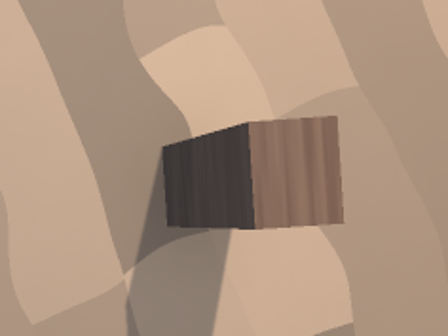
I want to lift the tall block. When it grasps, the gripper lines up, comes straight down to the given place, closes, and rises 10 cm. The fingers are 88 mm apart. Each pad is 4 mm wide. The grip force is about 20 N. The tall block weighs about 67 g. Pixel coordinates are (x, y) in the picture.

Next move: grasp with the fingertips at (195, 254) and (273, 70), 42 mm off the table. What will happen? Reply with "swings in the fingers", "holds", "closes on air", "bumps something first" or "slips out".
holds
